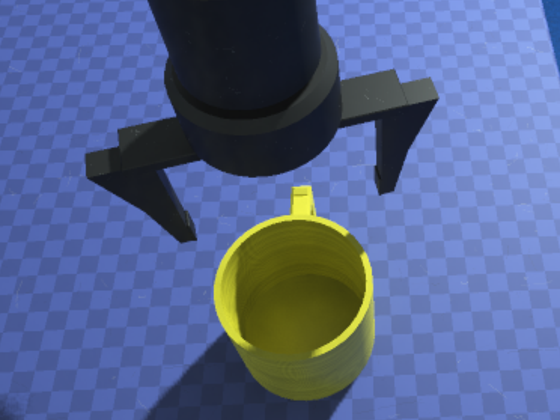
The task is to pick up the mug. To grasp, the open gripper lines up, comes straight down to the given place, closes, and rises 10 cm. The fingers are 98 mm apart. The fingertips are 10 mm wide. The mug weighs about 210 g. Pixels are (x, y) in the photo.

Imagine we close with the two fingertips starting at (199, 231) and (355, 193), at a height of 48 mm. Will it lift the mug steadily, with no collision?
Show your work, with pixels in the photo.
Way in: clear.
The fingers overlap it by 17 mm from their tips.
Width at the pads: 12 mm
Once gripped, the pads press on it head-on.
Weight: about 210 g
Center of mass: (303, 305), 58 mm horizontally from the middle of where it's gripped
The pads can hold that.
Answer: Yes
